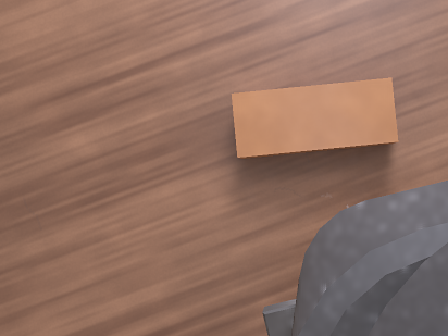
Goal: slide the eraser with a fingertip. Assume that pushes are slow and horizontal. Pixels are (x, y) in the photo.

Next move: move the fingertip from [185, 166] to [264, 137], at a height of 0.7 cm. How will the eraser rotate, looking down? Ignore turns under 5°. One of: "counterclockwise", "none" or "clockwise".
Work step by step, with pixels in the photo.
In the photo, it goes mostly right.
The center of mass is at [314, 119].
The push's line passes through the center of mass.
Pushing right, through the center of mass, slides it with almost no turn.
Answer: none
